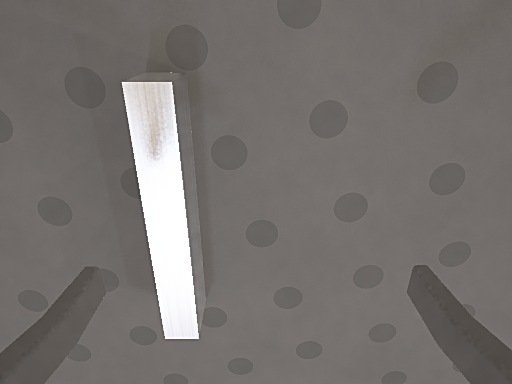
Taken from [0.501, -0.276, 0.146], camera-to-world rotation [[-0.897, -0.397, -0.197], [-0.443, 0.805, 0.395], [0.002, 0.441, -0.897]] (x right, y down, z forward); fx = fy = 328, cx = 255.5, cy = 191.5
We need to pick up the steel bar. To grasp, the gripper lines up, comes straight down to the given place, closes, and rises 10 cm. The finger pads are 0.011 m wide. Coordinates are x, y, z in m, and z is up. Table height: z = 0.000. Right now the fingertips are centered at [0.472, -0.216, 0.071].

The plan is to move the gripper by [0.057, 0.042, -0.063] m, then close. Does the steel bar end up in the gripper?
Yes.

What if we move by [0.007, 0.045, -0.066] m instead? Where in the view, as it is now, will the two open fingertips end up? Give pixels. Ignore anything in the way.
[120, 249] and [292, 248]

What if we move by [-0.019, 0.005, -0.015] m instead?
[170, 280] and [425, 279]

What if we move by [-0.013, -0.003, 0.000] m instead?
[148, 290] and [450, 288]

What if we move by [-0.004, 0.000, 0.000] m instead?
[115, 285] and [420, 284]

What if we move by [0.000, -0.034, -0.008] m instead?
[146, 175] and [474, 174]

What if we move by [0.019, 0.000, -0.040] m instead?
[98, 195] and [328, 195]
